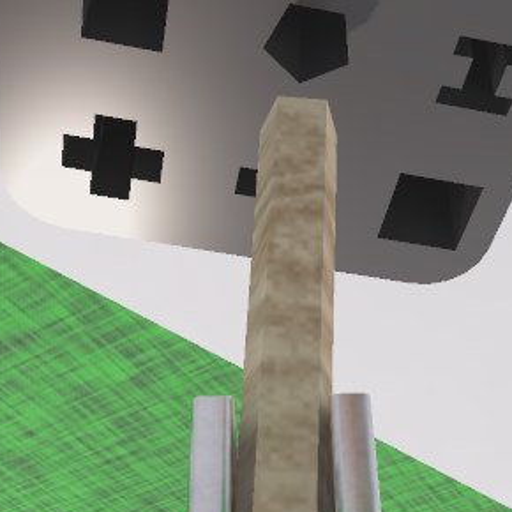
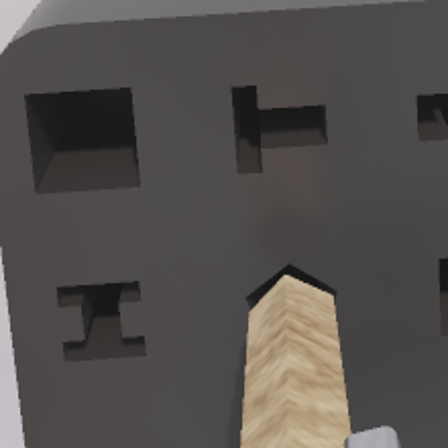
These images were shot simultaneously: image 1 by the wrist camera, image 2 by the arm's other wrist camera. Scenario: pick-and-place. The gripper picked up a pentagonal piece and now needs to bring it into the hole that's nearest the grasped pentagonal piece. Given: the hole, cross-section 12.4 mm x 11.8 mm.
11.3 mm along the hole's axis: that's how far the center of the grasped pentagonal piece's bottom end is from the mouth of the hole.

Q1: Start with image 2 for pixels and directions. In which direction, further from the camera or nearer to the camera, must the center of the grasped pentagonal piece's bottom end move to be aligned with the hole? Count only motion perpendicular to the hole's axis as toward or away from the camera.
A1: Further

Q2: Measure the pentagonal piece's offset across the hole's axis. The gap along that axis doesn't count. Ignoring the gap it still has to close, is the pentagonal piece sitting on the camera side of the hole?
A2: Yes

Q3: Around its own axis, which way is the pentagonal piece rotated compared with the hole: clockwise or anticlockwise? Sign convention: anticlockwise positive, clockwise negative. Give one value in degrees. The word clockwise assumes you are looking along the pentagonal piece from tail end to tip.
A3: +7.4

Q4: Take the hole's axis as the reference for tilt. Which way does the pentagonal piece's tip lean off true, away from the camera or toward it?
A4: Away

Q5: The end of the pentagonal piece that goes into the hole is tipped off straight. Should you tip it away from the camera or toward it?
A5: toward

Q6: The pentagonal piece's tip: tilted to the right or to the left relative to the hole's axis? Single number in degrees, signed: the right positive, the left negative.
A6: +0.4

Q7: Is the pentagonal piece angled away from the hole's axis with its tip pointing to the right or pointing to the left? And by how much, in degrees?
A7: 0.4° right
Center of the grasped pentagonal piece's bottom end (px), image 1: (299, 122)
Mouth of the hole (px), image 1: (309, 43)
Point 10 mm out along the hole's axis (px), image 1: (308, 85)
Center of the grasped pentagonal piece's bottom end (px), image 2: (293, 316)
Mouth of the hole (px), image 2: (292, 308)
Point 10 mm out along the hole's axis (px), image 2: (294, 347)
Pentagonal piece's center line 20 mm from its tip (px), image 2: (296, 387)
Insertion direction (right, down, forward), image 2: [-0.04, -0.21, 0.98]
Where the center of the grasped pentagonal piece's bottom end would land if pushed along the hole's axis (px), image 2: (291, 273)
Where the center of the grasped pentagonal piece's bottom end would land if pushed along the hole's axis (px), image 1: (300, 74)
